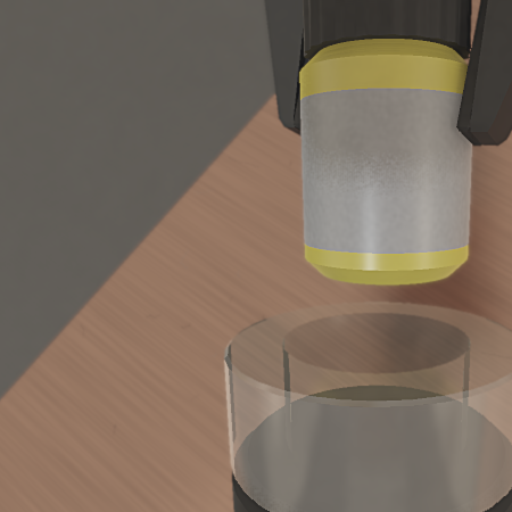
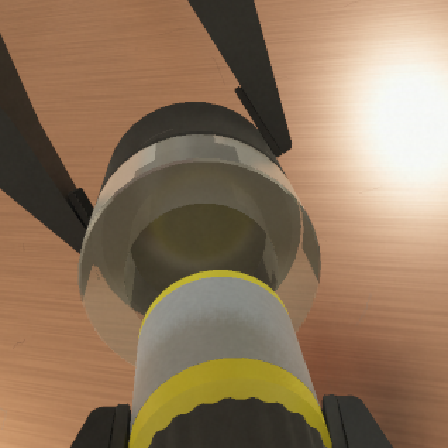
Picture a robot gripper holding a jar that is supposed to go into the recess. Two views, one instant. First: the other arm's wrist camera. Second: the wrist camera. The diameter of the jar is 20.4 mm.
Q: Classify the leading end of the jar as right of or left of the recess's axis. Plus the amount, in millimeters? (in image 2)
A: right, 1.0 mm
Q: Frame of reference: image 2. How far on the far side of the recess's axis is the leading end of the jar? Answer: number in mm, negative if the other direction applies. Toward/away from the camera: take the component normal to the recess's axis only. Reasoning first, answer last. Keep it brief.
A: Image 2: leading end at [215, 332], recess at [202, 275]
Image 1: leading end at [386, 271], recess at [376, 337]
Let g be the gap along the axis, d the offset away from image 2's camera, and s the offset to the right in image 2
s ≈ 1.0 mm
In image 2 it looks 7.5 mm out along the axis: 0.47 g + 0.88 d - 0.01 s = 7.5
In image 1 it looks 8.4 mm out along the axis: 0.95 g + 0.28 d + 0.14 s = 8.4
Solving: g = 7.3 mm, d = 4.6 mm
Final answer: 4.6
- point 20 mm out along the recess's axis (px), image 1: [376, 169]
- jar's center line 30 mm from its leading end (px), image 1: [387, 17]
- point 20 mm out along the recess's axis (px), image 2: [210, 360]
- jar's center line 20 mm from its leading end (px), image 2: [228, 442]
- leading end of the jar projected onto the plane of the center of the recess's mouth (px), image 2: [211, 303]
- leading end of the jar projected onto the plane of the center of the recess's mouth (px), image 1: [385, 326]
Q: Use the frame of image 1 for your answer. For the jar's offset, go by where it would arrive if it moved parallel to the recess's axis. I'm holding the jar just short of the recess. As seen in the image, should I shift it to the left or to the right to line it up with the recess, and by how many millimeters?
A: To the left, 1.2 mm
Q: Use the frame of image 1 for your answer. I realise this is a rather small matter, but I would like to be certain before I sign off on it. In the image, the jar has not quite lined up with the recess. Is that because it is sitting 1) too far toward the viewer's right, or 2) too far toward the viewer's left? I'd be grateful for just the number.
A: 1
